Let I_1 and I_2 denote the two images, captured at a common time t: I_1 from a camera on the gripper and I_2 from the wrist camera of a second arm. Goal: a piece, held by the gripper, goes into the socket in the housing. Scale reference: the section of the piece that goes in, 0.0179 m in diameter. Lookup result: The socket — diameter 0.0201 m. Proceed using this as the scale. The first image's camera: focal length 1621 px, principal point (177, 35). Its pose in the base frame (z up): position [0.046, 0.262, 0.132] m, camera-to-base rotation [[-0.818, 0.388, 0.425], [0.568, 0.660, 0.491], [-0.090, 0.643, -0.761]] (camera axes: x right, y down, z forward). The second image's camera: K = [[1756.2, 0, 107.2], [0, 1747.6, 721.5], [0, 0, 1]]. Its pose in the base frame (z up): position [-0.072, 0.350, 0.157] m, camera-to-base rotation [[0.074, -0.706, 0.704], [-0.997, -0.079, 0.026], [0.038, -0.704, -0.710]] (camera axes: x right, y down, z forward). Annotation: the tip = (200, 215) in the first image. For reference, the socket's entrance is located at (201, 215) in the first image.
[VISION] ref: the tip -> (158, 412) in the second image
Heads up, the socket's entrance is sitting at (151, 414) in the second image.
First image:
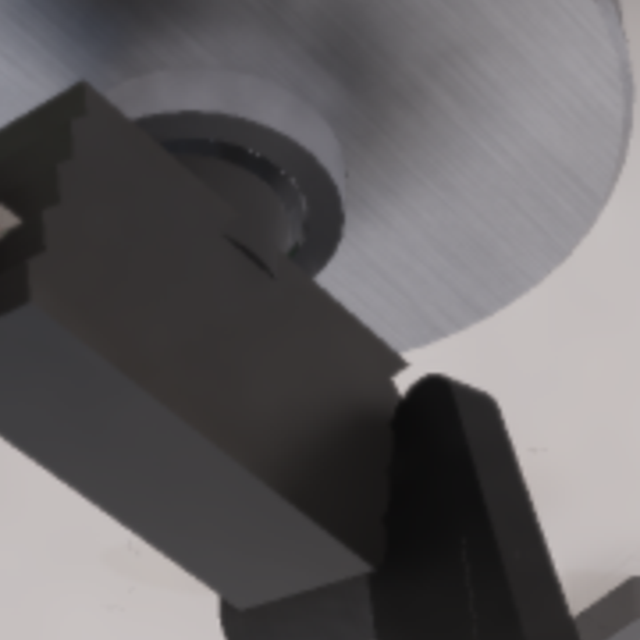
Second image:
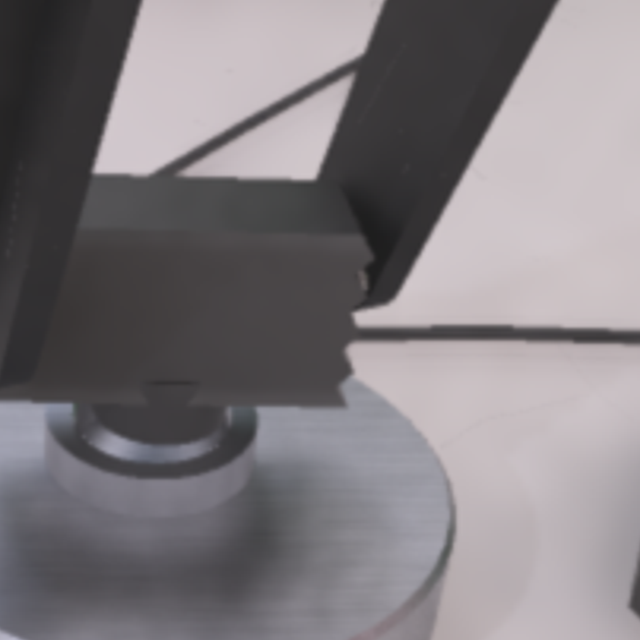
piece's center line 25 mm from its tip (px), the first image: (153, 431)
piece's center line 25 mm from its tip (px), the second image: (174, 232)
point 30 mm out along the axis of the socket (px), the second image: (165, 207)
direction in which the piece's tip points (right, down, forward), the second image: [-0.06, 0.76, 0.65]
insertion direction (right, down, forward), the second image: [-0.04, 0.70, 0.71]
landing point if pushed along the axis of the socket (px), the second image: (157, 417)
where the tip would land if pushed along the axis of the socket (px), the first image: (200, 209)
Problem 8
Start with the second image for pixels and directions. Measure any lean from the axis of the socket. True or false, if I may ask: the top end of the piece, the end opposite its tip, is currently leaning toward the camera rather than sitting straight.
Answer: False
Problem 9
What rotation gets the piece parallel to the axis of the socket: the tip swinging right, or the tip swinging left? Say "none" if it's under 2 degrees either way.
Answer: none
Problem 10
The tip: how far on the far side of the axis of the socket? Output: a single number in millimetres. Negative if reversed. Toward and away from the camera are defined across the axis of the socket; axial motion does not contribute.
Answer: -0.5
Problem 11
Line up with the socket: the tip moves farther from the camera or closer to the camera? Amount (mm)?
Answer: farther, 0.5 mm
